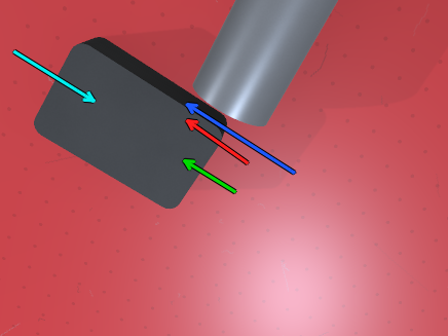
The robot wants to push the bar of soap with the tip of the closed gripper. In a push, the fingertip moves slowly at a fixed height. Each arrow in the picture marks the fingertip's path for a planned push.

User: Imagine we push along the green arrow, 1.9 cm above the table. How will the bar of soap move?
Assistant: It slides along with almost no turn.
